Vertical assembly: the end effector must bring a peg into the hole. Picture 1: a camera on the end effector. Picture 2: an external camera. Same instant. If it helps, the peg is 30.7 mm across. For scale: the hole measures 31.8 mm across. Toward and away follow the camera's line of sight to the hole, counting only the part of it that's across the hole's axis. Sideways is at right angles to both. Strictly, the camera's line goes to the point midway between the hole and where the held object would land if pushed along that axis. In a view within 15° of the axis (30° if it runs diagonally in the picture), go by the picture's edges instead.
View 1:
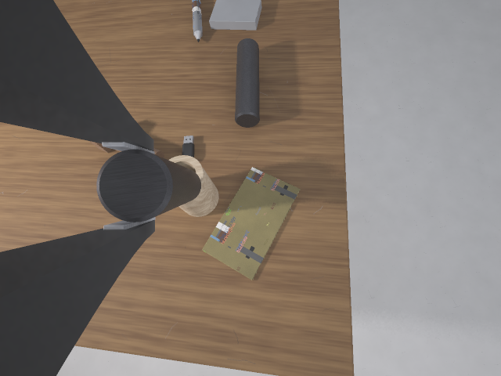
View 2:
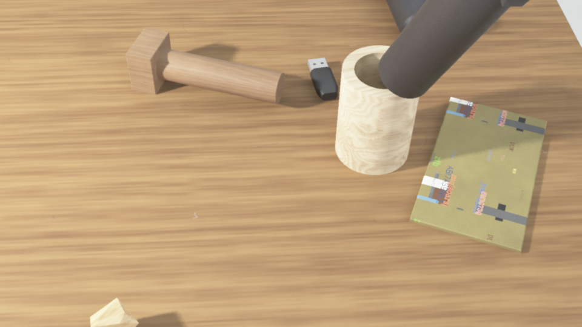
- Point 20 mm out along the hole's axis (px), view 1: (171, 166)
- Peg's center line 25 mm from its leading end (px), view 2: (423, 52)
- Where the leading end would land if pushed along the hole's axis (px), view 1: (186, 187)
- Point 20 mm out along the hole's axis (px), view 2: (386, 41)
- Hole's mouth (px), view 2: (382, 70)
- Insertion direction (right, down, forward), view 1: [0.11, 0.37, 0.92]

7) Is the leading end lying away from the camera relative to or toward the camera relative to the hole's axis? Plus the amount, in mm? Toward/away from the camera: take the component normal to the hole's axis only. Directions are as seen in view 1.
Toward, 14.2 mm

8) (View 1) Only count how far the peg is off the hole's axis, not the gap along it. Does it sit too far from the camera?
No.
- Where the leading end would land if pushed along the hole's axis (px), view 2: (401, 83)
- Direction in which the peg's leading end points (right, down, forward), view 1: [-0.11, -0.01, 0.99]
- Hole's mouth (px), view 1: (179, 176)
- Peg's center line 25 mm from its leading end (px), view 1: (179, 185)
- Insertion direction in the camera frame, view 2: [-0.02, 0.68, 0.73]
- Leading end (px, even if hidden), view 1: (184, 185)
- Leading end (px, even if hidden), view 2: (403, 74)

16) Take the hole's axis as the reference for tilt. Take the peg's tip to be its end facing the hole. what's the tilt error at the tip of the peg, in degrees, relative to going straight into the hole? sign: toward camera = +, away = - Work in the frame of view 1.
-25.0°
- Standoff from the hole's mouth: 6.0 mm
